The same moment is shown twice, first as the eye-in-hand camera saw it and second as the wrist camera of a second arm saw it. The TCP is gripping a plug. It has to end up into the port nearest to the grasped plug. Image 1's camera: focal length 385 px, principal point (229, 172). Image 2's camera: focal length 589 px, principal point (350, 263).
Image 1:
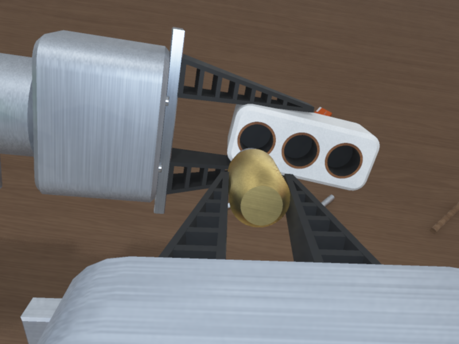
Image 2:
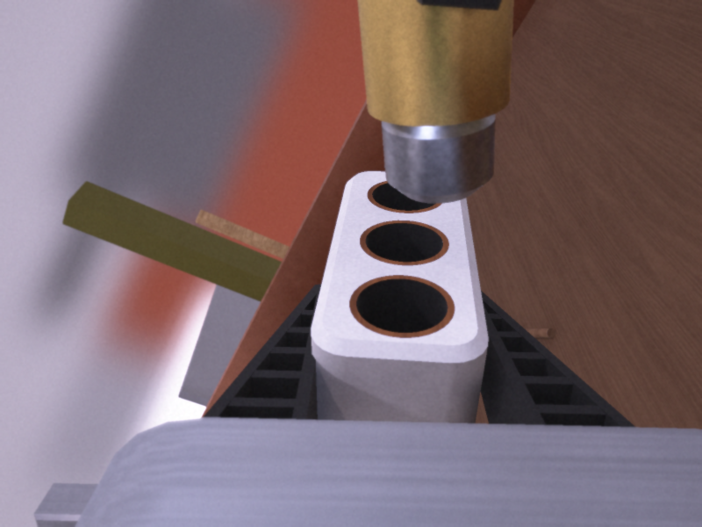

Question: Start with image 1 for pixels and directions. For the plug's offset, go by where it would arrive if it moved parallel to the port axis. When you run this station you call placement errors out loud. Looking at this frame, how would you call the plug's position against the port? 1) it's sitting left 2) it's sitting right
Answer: 1

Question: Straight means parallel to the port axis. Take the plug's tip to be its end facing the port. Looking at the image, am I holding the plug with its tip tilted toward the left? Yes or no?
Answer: Yes

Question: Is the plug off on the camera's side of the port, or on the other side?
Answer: the other side

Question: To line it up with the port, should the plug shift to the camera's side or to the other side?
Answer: the camera's side

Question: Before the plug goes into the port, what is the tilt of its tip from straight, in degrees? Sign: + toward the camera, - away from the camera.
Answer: -6°

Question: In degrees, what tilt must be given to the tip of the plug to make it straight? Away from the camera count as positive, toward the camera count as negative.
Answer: -6°

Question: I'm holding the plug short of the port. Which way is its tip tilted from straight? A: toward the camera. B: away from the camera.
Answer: B
